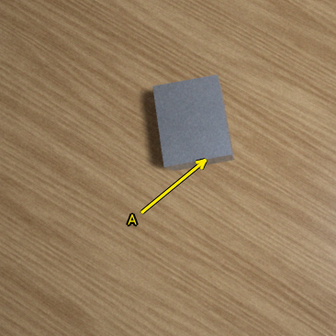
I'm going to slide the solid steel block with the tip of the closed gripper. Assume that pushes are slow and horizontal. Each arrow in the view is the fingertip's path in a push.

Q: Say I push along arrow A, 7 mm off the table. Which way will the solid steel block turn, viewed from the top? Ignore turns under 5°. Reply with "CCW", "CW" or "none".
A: CCW
